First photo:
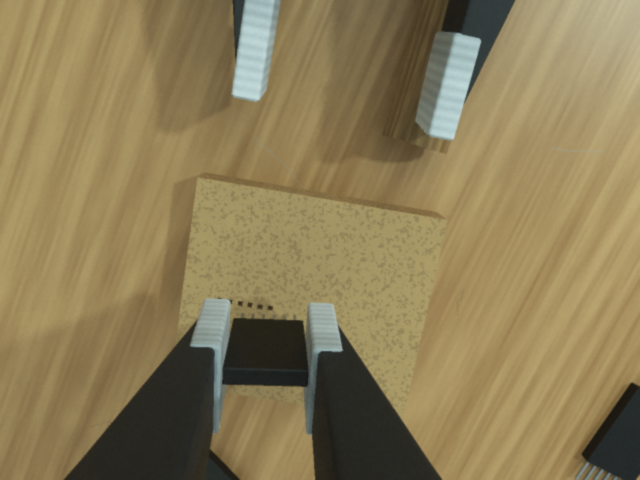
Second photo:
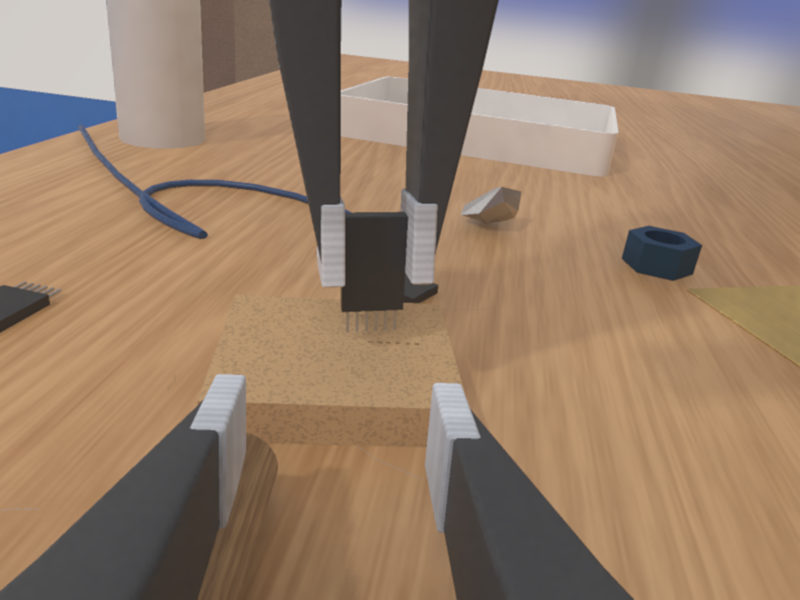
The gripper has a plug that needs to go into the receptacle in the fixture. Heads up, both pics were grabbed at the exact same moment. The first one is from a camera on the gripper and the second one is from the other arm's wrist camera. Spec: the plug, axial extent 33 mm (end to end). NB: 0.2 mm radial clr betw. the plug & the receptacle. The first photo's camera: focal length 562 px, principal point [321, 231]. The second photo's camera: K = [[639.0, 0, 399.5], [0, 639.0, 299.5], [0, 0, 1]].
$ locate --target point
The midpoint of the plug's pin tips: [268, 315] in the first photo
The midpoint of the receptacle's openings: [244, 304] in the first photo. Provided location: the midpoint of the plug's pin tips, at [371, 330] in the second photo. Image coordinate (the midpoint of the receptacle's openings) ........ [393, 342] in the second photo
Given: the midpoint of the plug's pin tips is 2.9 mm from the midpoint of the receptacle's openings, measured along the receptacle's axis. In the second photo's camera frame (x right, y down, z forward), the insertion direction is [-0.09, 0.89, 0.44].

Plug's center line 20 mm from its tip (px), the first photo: [266, 349]
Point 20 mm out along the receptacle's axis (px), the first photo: [235, 335]
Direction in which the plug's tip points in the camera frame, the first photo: [-0.07, -0.21, 0.97]
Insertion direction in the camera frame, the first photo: [-0.03, -0.21, 0.98]
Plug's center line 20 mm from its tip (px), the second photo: [373, 261]
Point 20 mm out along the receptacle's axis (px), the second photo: [400, 275]
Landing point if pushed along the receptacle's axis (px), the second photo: [370, 340]
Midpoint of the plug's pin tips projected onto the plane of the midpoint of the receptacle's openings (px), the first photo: [269, 311]
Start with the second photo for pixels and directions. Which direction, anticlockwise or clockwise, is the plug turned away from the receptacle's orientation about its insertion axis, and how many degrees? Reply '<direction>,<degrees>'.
anticlockwise,6.1
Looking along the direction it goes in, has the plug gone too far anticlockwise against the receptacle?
Yes
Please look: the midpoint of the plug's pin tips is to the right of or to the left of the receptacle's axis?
Left
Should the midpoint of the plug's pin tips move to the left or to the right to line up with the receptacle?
Right
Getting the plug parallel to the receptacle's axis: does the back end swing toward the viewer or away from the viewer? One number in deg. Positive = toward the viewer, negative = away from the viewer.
-0.2
